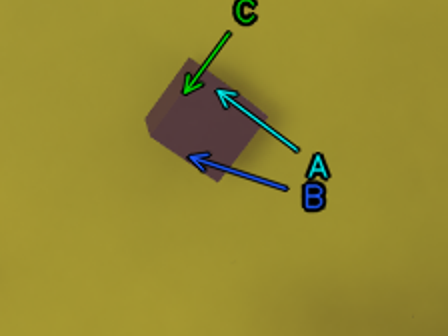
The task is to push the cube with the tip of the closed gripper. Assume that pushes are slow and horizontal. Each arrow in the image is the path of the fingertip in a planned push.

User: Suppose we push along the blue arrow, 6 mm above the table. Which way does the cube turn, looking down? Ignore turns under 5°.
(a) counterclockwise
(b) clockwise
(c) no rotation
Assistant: b

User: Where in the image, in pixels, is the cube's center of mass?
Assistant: (203, 117)

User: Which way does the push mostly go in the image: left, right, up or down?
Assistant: left

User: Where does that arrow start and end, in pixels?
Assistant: From (285, 188) to (190, 157)
